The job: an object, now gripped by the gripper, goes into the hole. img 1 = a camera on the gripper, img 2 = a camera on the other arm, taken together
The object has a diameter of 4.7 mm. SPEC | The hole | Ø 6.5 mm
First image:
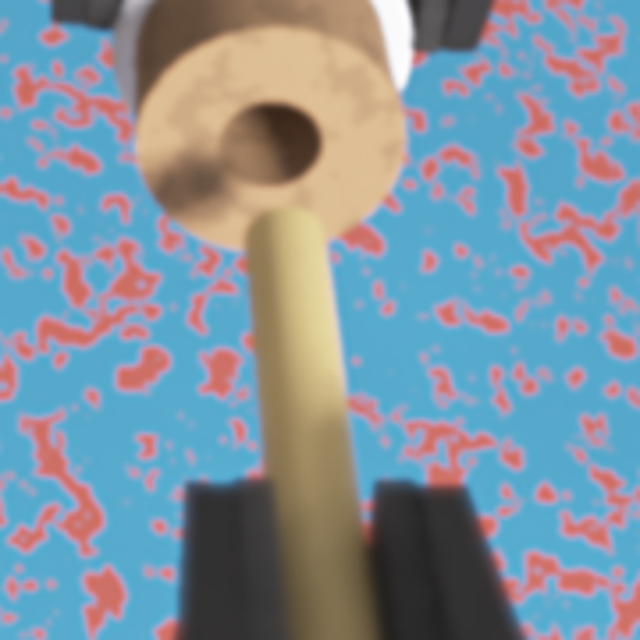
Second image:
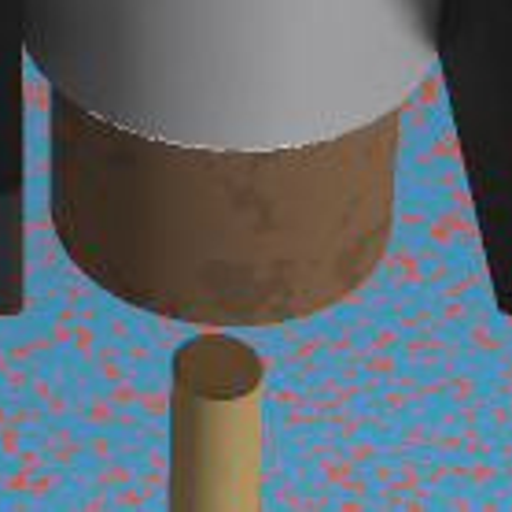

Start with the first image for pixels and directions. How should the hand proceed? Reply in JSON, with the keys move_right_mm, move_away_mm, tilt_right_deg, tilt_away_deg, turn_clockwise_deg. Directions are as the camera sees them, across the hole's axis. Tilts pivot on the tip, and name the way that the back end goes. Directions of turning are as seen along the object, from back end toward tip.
{"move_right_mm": -0.1, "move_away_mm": 0.0, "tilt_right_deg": 0, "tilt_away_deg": 0, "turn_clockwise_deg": 0}
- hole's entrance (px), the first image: (270, 144)
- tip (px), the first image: (283, 235)
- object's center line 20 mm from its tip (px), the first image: (308, 465)
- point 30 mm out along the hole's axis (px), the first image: (306, 470)
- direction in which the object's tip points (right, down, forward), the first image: [0.01, -0.57, 0.82]
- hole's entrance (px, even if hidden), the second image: (219, 204)
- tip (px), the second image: (217, 360)
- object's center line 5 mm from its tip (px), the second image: (214, 437)
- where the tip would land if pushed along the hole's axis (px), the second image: (222, 205)
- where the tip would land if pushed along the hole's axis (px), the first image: (273, 143)

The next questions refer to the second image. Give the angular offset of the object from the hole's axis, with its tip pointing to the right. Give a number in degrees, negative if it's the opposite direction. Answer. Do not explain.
0
